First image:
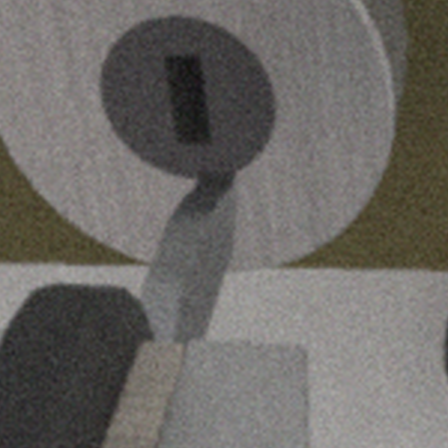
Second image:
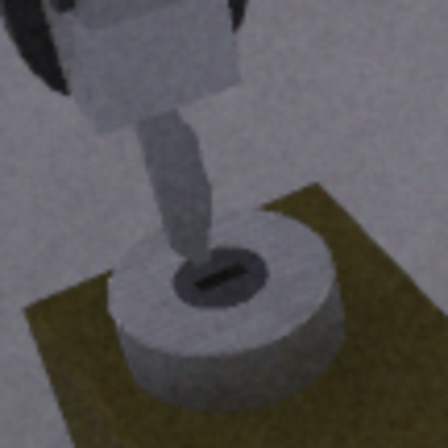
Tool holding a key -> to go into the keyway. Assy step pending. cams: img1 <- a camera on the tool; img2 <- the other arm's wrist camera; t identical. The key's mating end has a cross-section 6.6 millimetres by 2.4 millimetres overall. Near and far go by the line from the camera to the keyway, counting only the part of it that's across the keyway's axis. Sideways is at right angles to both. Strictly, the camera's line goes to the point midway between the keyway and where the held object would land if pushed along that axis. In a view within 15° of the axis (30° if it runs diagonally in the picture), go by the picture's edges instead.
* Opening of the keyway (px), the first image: [188, 100]
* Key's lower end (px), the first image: [220, 184]
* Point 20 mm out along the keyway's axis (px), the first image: [127, 246]
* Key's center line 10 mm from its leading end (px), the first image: [192, 261]
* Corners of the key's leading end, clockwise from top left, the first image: [201, 170], [236, 172], [238, 198], [204, 196]
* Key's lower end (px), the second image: [201, 257]
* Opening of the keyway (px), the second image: [220, 277]
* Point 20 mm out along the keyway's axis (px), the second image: [188, 153]
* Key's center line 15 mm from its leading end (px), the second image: [174, 161]
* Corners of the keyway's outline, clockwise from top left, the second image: [192, 282], [239, 262], [248, 272], [201, 293]
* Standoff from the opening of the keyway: 7.0 mm
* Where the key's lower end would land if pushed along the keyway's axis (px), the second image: [212, 298]
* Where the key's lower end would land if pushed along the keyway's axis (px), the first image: [237, 136]

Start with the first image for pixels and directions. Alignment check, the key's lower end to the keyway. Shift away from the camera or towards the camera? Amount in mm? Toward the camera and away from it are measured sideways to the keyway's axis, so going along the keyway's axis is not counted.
1.1 mm towards

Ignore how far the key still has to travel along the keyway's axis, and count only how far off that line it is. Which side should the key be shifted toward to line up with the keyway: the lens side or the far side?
the lens side

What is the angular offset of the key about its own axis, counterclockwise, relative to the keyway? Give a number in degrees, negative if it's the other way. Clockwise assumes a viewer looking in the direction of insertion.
-3

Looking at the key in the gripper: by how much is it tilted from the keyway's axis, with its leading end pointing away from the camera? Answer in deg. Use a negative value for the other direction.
0

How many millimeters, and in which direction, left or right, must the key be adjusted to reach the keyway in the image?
4.1 mm, left

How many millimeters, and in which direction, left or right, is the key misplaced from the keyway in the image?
4.1 mm, right
